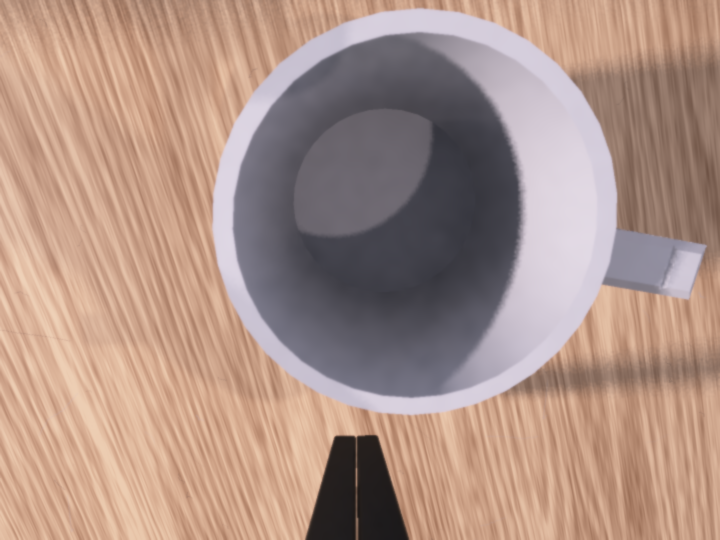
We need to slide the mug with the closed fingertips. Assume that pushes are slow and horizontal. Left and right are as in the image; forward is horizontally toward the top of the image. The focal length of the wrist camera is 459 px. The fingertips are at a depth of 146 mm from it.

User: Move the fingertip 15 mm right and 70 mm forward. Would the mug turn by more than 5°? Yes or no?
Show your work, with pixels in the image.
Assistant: The push goes from (356, 447) to (407, 225).
In the image, it goes mostly up.
The center of mass is at (414, 214).
The push's line passes through the center of mass.
Pushing up, through the center of mass, slides it with almost no turn.
Answer: No
